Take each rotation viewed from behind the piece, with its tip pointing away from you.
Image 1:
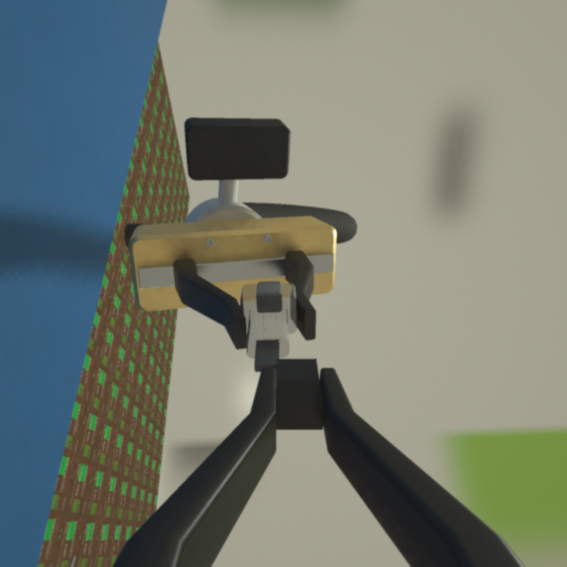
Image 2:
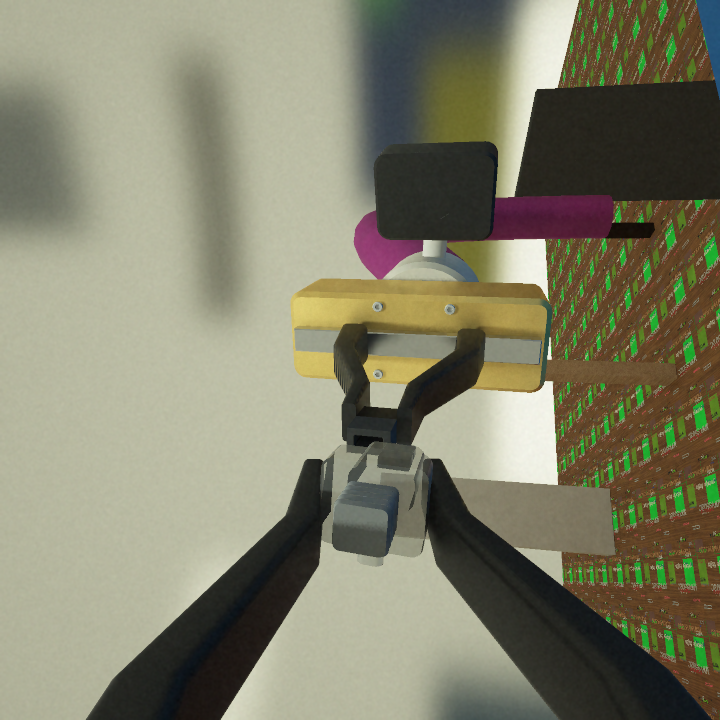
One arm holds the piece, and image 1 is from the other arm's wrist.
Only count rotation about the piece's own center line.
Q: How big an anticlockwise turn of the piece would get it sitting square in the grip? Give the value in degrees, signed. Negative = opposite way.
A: +4
